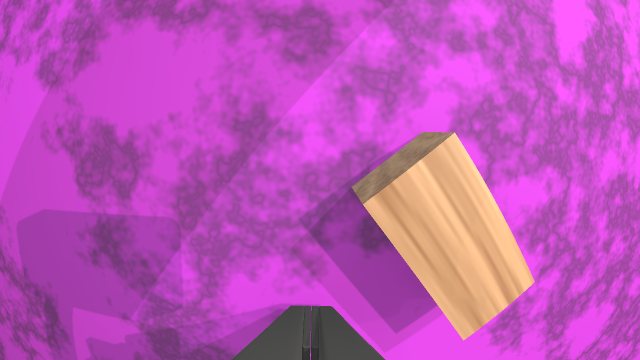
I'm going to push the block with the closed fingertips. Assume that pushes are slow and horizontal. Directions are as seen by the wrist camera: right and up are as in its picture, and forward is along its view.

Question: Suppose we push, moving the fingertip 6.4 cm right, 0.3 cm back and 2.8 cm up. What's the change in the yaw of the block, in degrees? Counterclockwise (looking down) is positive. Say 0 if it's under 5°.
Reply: 51

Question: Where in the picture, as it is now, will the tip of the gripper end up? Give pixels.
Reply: (479, 247)

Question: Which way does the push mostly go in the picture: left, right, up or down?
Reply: right

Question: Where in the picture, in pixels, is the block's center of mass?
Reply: (447, 236)
